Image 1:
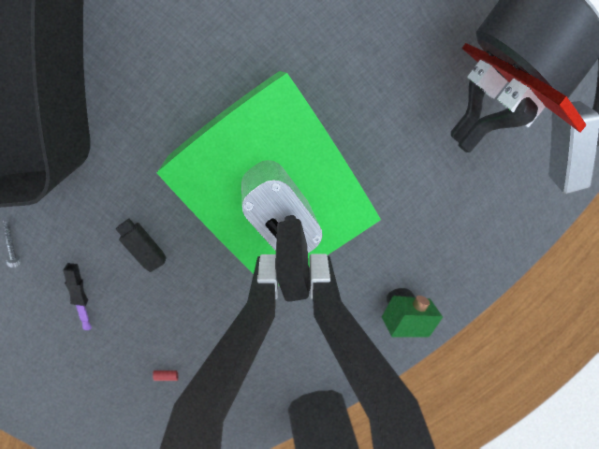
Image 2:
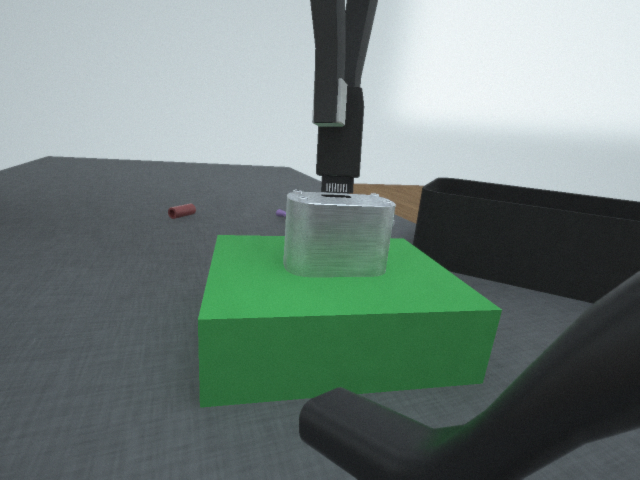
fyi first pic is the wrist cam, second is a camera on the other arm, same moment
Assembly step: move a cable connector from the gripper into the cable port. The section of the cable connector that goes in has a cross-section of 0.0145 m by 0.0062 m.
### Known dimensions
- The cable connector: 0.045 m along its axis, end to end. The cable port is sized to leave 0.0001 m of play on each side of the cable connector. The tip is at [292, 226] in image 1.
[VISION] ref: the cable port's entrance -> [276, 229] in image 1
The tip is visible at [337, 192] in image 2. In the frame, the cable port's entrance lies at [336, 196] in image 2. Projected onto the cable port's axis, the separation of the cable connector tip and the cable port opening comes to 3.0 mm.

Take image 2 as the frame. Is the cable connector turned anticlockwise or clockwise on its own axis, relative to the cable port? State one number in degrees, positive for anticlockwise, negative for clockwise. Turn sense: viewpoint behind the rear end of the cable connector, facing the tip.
-20
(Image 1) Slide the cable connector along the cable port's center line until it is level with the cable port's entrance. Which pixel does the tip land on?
[291, 223]
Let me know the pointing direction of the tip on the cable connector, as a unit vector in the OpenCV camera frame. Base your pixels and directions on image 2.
[-0.05, 0.99, 0.13]
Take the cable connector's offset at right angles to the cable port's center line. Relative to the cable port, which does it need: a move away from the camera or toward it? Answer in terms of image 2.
away
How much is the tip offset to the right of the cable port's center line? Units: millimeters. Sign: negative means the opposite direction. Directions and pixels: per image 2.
0.2
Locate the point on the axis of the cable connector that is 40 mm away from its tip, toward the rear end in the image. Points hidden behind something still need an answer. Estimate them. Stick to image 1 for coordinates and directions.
[293, 279]
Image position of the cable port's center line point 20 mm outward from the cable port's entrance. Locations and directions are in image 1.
[281, 250]
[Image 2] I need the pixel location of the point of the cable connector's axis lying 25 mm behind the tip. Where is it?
[340, 136]
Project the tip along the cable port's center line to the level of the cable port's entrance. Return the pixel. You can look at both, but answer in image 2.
[336, 199]
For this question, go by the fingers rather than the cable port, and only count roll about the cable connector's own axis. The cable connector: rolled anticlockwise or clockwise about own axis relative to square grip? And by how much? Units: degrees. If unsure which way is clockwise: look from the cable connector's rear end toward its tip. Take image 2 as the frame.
anticlockwise, 13 degrees
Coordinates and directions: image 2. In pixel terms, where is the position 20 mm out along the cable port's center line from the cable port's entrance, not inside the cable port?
[340, 153]
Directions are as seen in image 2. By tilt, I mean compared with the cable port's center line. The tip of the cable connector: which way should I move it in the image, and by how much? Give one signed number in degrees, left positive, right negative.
2°
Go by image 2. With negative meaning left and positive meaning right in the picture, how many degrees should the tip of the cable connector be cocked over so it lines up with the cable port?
-2°
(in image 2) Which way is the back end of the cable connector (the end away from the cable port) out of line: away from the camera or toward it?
Away from the camera
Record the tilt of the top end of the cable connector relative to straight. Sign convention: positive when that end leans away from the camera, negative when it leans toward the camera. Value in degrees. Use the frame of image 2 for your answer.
10°
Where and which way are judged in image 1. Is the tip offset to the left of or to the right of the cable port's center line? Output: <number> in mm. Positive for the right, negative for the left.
8.6
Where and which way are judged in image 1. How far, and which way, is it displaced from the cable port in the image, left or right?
8.6 mm right
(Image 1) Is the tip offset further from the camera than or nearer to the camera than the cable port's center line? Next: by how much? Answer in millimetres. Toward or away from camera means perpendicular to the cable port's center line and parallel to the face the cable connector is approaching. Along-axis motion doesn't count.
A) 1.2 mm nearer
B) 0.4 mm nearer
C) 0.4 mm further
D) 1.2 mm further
A
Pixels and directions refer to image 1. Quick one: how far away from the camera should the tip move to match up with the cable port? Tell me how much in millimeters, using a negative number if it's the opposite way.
1.2
